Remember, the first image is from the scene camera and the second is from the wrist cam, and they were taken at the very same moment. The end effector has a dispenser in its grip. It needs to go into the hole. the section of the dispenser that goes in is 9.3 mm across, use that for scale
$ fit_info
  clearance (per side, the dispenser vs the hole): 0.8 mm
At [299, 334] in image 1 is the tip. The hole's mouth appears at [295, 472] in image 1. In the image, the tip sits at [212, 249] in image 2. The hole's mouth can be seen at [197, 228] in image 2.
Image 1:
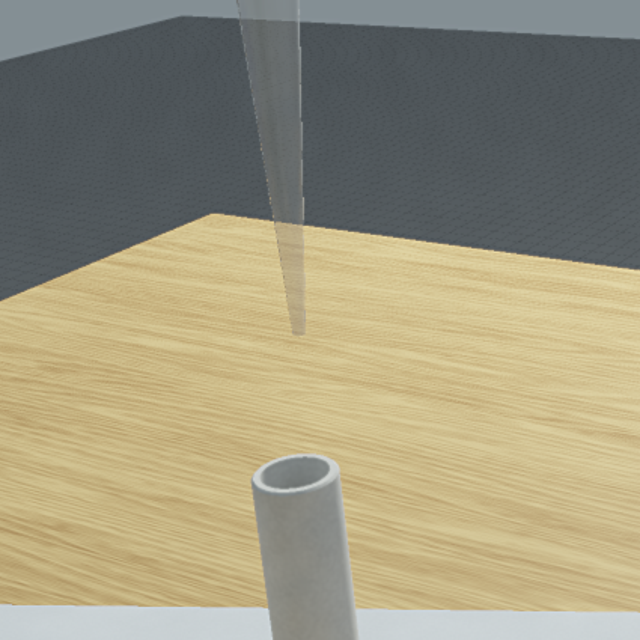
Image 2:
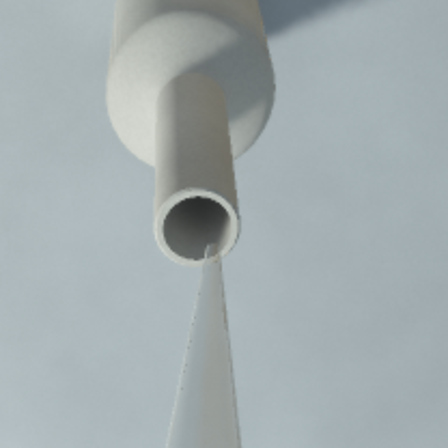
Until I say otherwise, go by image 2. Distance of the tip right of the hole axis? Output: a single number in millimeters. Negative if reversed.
2.1
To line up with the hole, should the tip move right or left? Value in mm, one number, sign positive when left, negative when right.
2.1
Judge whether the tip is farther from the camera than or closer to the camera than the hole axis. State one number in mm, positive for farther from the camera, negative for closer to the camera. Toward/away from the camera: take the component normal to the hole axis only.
-8.5
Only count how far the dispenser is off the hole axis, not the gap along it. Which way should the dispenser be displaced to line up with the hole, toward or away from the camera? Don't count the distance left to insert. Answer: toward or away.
away
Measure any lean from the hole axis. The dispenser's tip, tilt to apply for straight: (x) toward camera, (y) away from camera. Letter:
y
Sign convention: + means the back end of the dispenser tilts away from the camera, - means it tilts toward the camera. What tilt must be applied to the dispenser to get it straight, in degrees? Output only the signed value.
-2
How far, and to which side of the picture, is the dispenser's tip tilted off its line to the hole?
3° to the right
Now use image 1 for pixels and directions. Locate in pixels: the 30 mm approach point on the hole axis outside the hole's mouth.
[272, 291]
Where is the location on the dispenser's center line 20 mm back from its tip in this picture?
[286, 200]
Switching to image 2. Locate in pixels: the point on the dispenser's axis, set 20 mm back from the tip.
[209, 324]
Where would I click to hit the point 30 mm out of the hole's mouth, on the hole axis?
[202, 320]
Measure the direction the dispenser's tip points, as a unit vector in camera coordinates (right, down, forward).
[0.12, -0.61, 0.79]
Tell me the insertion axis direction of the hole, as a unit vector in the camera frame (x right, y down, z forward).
[0.07, -0.58, 0.81]
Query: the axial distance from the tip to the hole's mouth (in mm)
25.8
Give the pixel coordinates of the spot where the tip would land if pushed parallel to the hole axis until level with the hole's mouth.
[207, 176]
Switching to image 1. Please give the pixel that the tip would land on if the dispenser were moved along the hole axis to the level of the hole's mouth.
[318, 493]
